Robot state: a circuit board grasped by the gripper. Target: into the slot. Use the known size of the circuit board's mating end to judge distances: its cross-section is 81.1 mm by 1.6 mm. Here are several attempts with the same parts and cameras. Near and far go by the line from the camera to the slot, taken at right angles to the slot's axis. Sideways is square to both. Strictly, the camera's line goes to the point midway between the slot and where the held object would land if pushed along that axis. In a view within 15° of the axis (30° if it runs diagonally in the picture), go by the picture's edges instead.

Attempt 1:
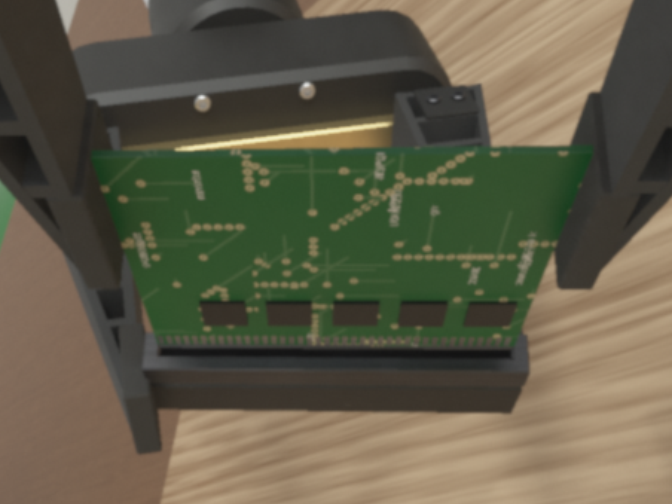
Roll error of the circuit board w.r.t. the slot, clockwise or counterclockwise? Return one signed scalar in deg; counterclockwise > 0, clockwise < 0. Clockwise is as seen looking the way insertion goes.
0

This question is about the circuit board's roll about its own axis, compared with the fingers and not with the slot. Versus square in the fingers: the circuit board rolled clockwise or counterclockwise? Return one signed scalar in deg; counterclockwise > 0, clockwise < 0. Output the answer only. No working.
0

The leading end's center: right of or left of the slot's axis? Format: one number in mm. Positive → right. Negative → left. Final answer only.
0.0

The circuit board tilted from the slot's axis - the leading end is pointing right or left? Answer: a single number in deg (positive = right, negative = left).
0

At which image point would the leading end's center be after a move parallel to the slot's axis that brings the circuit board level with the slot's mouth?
(333,351)

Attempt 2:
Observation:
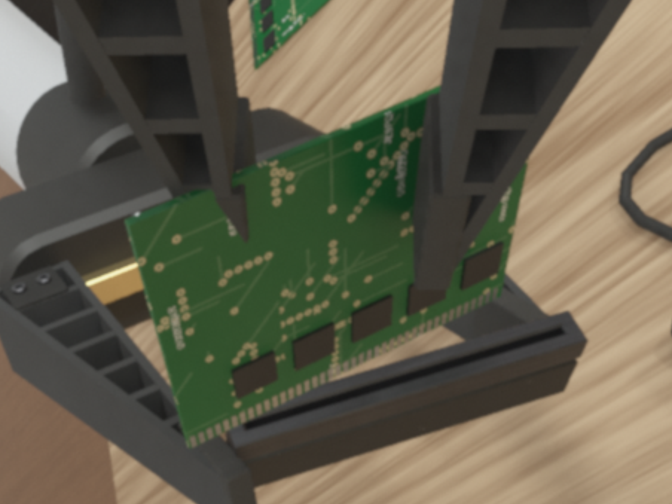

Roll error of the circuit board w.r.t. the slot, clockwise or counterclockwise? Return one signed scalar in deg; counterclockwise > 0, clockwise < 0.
10

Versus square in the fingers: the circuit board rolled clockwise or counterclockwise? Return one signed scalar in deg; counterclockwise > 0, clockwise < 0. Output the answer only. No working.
32

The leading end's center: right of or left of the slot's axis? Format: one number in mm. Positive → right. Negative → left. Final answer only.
-13.6

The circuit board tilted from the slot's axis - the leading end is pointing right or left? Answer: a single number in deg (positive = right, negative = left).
4

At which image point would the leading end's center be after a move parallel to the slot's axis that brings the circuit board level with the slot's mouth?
(347,394)

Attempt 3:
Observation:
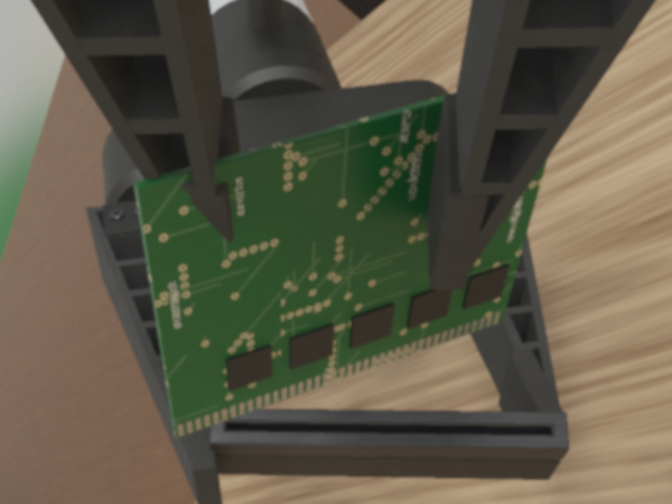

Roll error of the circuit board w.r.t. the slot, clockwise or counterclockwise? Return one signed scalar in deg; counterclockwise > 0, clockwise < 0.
27

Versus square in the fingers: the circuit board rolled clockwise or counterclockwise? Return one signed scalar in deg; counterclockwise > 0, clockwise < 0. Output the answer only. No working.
28

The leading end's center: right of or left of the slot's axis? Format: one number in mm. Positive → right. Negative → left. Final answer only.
-11.0

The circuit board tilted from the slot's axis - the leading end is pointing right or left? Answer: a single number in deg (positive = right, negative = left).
-1

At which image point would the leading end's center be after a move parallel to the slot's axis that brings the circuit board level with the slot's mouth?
(342,427)

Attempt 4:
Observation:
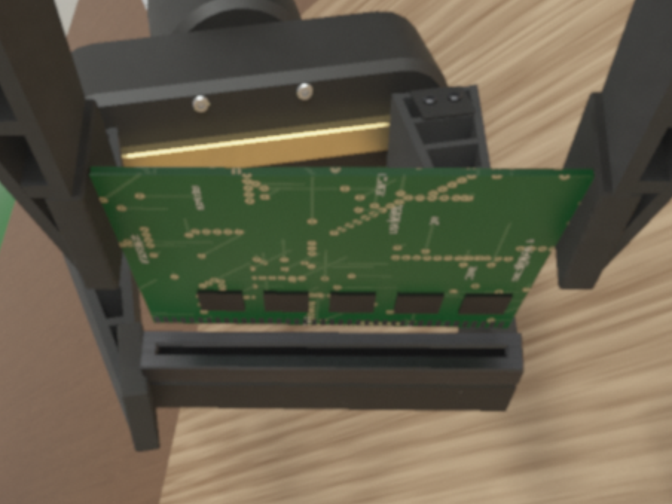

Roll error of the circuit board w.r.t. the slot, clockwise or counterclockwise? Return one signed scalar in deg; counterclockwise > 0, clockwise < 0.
0

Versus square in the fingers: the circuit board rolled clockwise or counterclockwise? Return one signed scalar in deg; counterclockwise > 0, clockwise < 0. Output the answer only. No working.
0

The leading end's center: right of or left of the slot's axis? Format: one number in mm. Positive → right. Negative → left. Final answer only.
-0.1

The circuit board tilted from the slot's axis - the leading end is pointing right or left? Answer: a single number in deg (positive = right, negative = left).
-1

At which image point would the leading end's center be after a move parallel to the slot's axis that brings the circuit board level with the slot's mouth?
(329,336)

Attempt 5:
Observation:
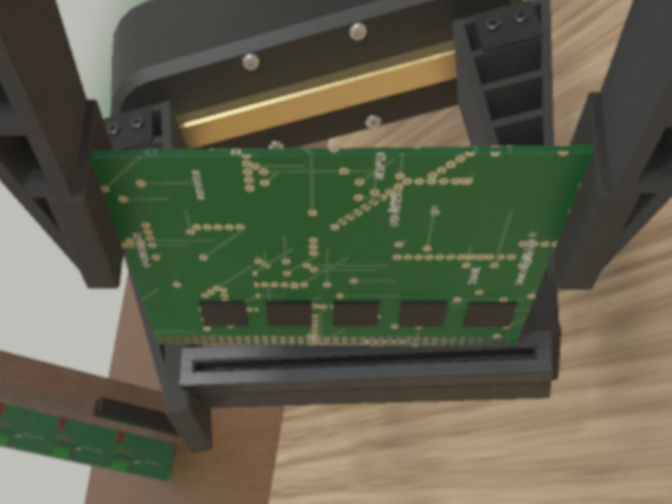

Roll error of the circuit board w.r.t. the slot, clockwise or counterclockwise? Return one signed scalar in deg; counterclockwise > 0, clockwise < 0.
2

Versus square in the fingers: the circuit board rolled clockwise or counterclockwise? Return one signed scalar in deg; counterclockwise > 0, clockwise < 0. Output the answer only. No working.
0

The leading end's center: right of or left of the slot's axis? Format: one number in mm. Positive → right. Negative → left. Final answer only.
-2.3

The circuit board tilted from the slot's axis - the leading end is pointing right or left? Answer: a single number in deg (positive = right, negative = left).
-16

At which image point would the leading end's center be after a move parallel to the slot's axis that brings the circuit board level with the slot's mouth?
(341,356)

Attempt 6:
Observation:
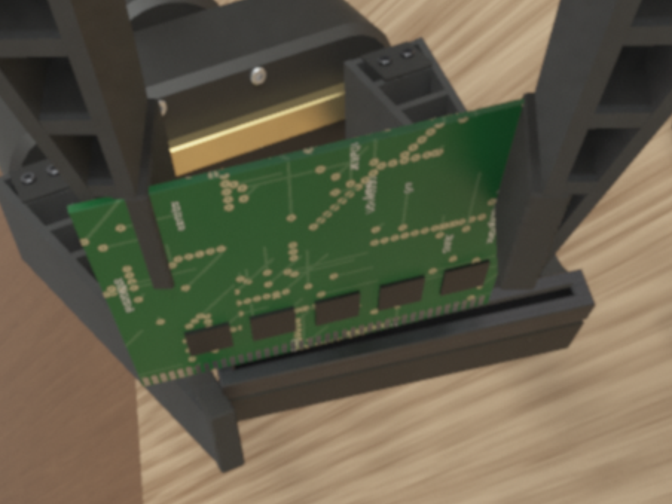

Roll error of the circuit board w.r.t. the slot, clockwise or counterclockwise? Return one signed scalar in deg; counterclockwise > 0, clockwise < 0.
1

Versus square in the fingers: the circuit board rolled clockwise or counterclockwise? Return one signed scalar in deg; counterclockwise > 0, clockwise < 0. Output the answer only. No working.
16

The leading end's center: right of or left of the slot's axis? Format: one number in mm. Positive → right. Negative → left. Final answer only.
-19.8

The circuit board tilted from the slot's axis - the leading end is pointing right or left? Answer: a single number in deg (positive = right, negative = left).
2

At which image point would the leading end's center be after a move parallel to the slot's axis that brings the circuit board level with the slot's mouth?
(315,347)
